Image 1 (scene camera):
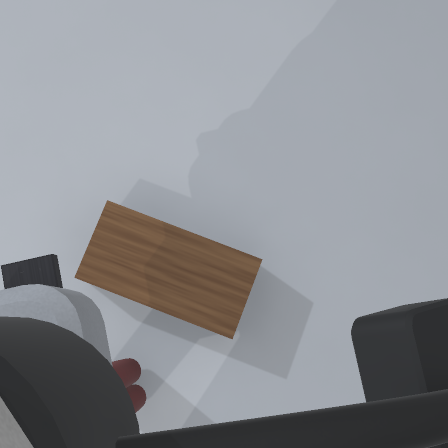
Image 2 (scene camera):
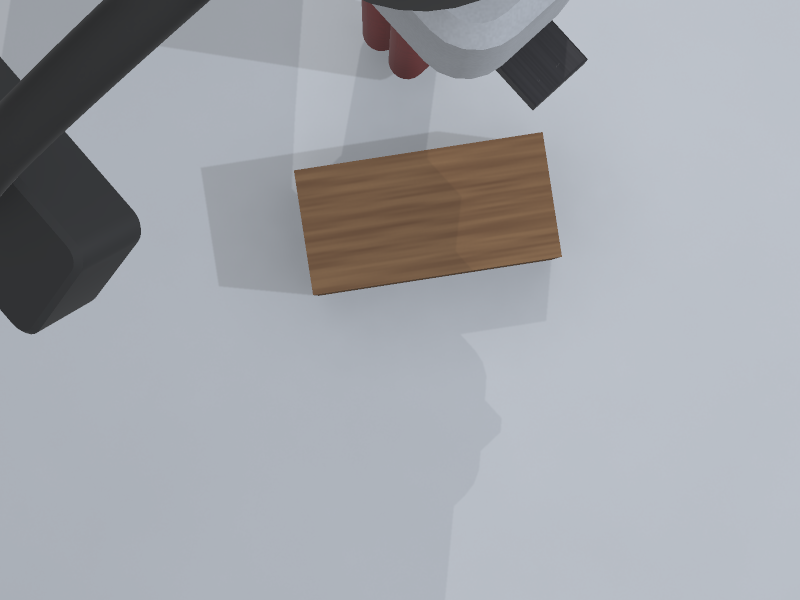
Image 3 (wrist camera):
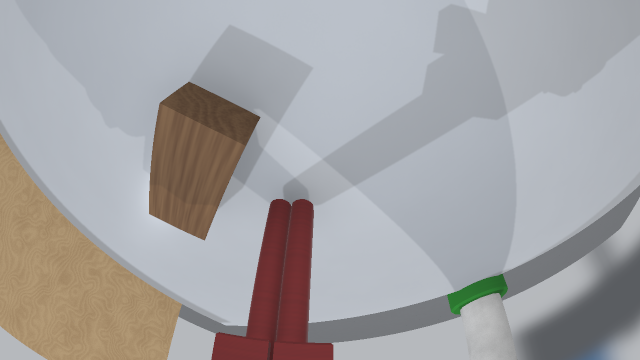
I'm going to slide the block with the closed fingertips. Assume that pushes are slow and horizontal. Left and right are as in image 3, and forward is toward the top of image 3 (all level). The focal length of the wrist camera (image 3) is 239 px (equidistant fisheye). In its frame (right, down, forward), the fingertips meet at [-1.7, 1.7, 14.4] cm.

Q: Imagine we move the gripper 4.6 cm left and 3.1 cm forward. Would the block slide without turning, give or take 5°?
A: Yes

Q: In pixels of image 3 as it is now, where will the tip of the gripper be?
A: [208, 167]

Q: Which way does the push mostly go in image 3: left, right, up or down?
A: left

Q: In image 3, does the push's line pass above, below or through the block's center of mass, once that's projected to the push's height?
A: Through it

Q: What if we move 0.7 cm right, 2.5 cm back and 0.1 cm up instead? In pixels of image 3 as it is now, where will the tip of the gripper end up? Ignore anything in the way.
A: [304, 233]
